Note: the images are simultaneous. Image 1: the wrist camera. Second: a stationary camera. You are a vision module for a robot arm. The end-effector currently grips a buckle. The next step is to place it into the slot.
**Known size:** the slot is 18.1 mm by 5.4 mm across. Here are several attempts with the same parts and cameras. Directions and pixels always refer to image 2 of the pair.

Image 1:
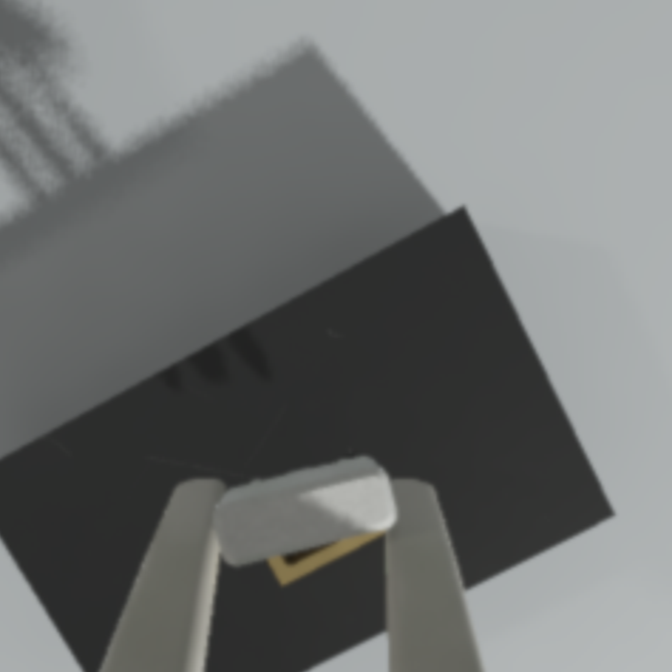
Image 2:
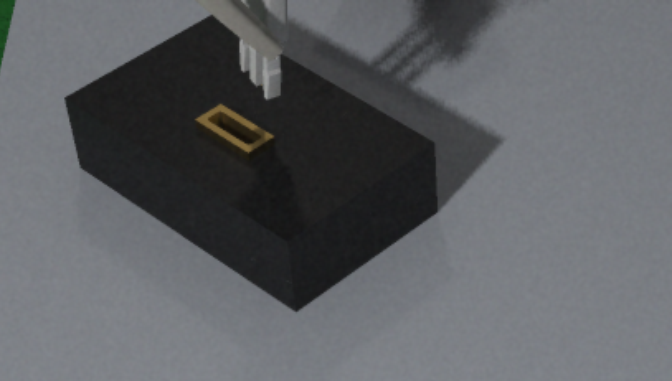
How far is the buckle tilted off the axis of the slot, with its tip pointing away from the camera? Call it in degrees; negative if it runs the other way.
+3
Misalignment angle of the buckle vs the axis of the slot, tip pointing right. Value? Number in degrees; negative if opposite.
-5
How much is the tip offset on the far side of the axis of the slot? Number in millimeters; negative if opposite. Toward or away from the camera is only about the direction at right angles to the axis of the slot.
+4.8
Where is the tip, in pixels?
[260, 81]
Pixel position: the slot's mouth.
[234, 128]

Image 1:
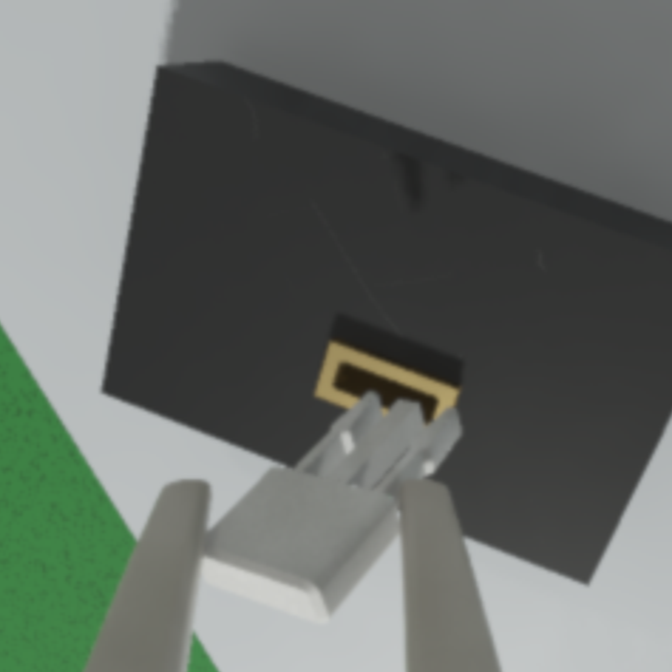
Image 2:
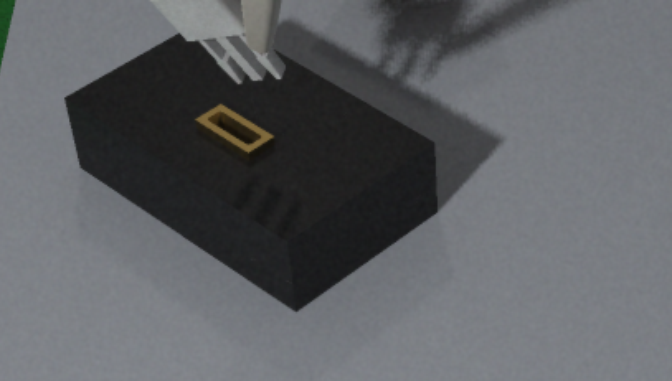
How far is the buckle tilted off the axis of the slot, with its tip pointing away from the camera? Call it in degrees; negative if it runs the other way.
+5
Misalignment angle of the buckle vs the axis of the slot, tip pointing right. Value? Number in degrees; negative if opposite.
+28
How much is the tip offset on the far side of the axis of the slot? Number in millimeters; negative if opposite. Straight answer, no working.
-1.9
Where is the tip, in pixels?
[261, 74]
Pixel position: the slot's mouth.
[234, 128]
